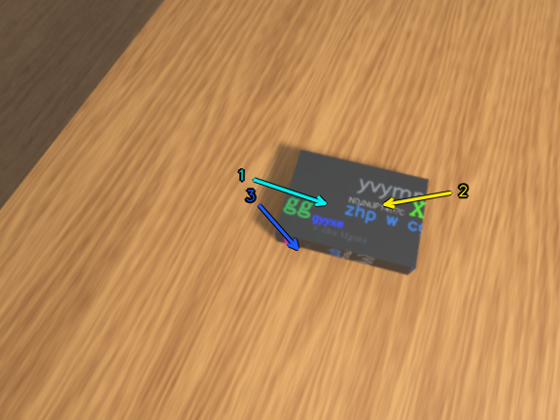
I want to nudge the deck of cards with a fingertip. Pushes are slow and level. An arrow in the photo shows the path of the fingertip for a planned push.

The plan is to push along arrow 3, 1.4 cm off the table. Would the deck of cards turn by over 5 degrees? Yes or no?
Yes
